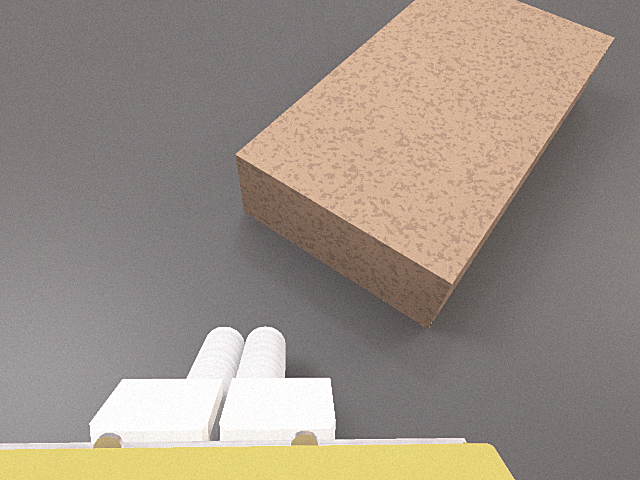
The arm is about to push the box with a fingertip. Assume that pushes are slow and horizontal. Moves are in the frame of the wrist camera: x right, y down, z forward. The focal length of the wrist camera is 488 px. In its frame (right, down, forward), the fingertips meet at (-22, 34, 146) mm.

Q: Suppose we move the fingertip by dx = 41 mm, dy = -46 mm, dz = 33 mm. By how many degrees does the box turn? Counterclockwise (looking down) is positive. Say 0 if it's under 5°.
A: 0

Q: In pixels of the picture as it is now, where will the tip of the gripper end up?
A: (372, 205)
